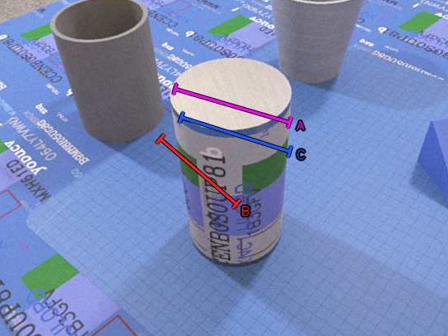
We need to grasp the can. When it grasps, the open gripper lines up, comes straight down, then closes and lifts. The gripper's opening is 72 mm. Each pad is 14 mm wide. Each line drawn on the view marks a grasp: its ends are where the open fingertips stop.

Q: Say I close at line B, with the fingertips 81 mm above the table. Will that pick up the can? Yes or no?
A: No
